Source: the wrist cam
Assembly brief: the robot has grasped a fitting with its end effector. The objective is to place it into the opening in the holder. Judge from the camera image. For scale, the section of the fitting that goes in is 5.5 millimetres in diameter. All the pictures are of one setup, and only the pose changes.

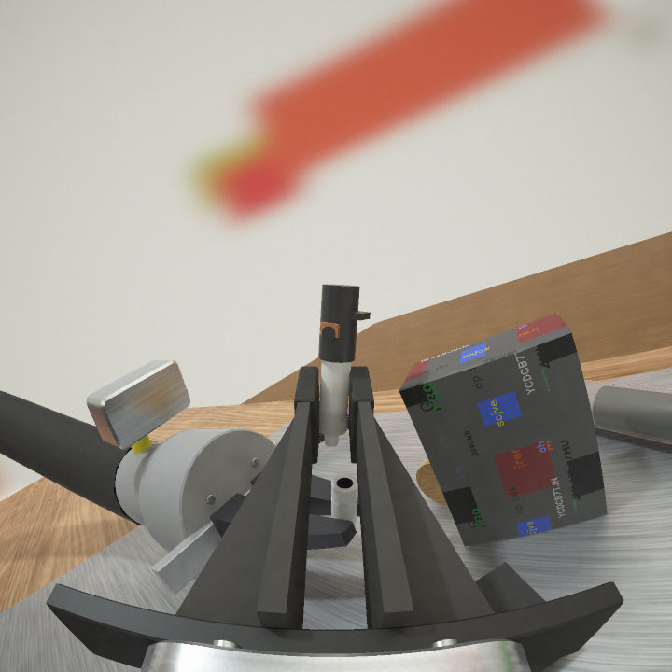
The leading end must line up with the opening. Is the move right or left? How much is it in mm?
Right, 5.2 mm

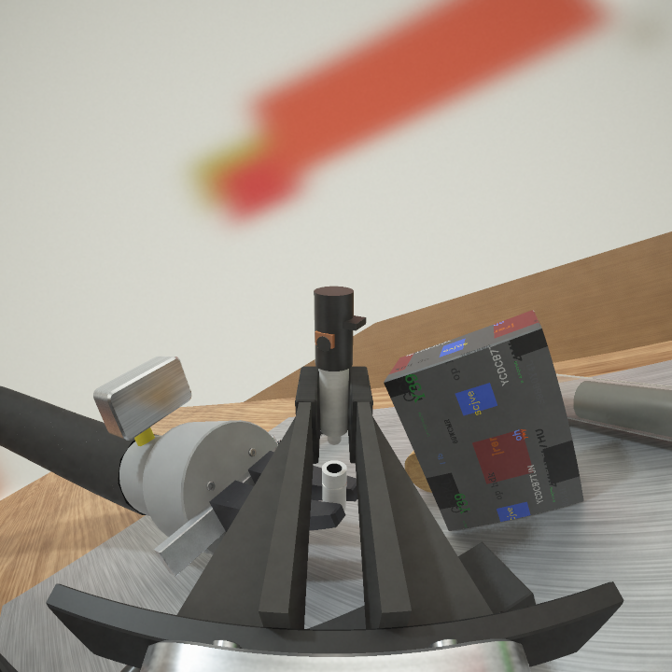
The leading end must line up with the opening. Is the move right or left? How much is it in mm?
0.0 mm

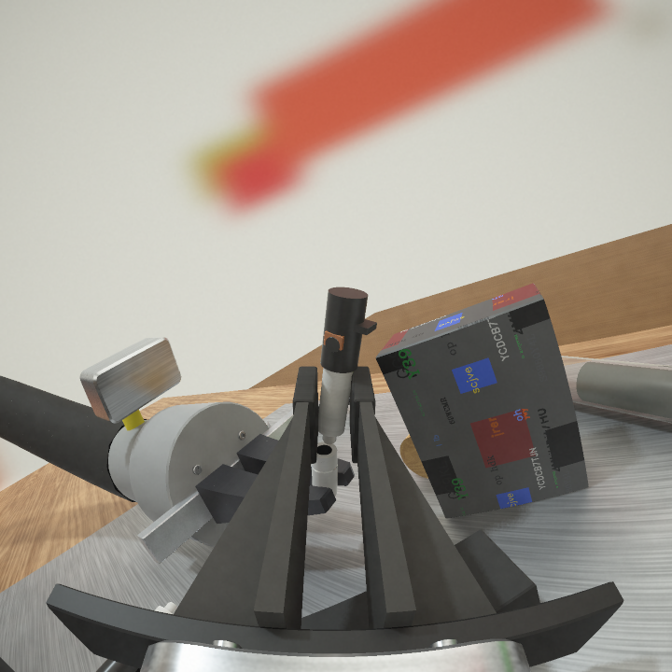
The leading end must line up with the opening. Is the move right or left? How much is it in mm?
Left, 2.1 mm

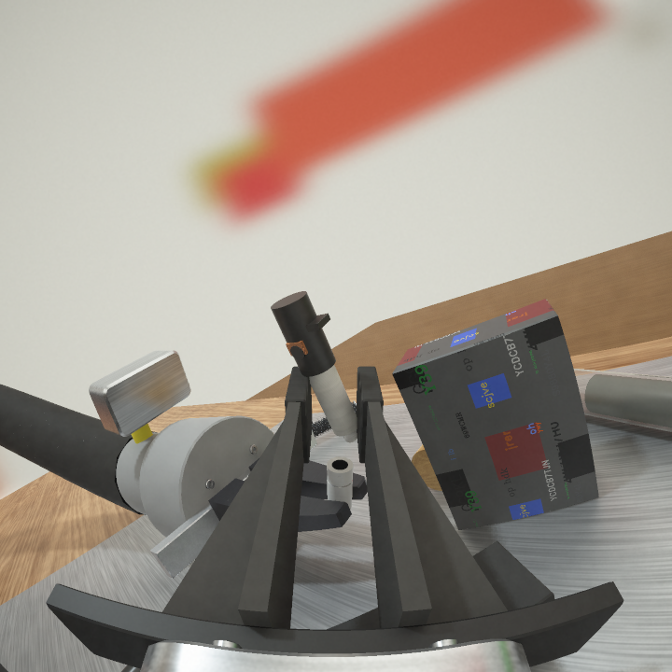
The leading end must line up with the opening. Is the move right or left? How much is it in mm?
Left, 4.6 mm

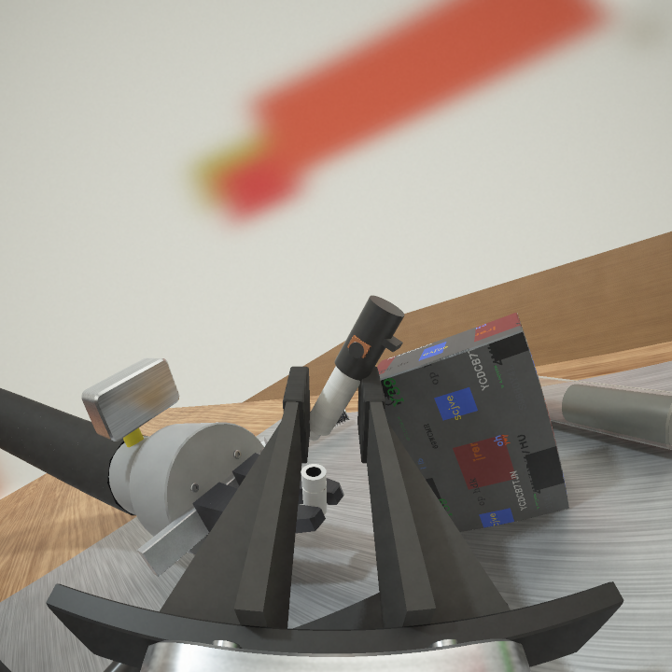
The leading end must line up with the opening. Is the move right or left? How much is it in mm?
0.0 mm

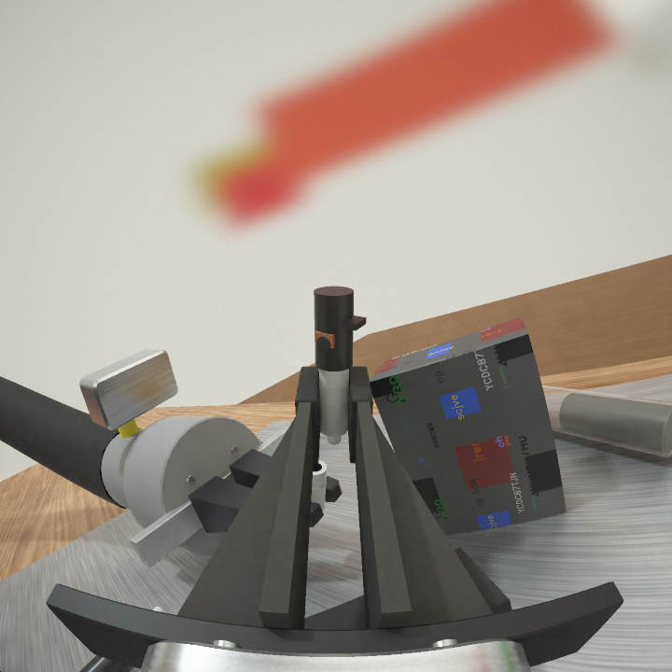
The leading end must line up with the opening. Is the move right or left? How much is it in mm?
Left, 7.5 mm
